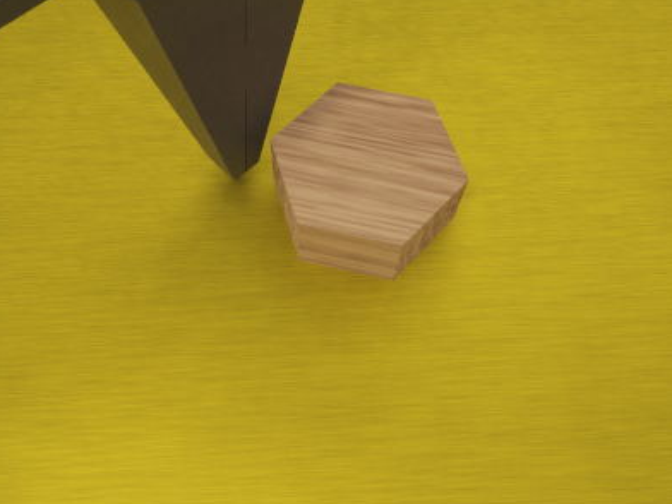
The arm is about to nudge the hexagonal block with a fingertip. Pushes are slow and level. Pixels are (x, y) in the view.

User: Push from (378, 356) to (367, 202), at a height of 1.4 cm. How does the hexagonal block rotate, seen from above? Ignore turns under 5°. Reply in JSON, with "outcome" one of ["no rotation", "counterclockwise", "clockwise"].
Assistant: {"outcome": "no rotation"}
